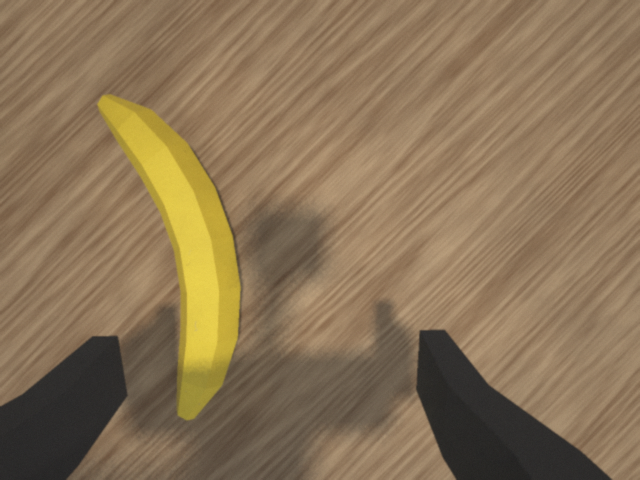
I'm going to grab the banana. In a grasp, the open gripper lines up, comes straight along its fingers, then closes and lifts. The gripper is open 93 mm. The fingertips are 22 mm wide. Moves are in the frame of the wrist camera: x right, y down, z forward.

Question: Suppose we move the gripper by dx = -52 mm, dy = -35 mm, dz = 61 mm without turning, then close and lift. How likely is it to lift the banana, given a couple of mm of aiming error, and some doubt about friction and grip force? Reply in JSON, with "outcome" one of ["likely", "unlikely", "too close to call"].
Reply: {"outcome": "likely"}

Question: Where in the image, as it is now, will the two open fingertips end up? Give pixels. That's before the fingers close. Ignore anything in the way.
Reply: (76, 250) and (276, 246)
